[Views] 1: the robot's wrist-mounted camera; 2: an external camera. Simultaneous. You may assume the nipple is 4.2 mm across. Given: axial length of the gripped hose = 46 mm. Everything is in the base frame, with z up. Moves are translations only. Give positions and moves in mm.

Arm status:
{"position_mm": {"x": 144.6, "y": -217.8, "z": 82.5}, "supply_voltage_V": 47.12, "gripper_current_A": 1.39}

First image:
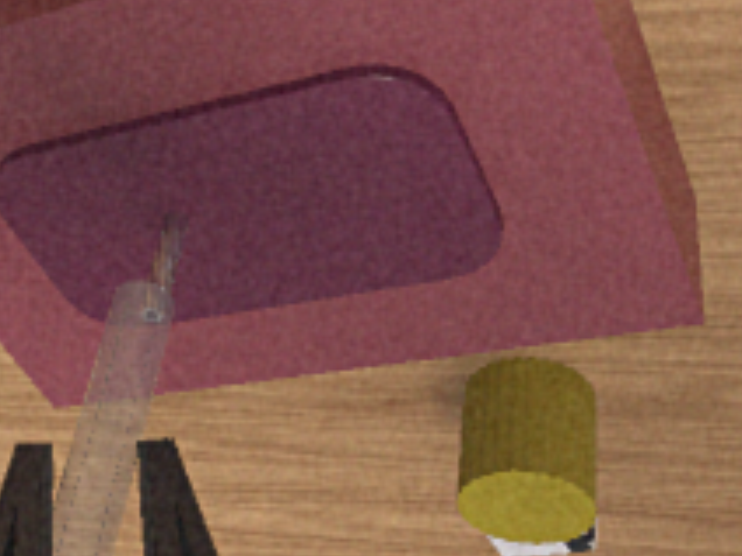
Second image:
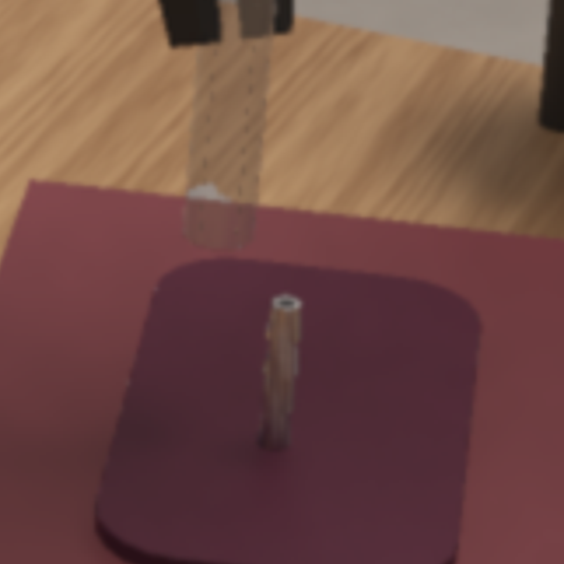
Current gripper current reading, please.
1.39 A
